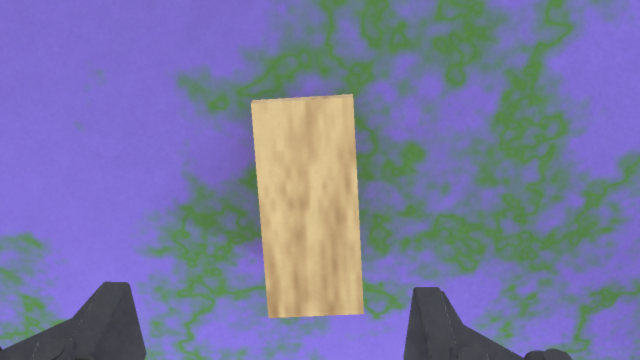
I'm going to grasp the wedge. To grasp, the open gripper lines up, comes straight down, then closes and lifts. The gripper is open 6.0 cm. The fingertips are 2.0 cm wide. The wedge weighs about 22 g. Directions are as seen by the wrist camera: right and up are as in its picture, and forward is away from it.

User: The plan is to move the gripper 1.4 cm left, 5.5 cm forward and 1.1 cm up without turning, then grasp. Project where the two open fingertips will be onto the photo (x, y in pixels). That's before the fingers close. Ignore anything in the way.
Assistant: (156, 240) and (335, 243)

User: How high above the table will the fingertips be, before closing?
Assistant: 1.9 cm

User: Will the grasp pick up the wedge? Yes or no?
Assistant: No
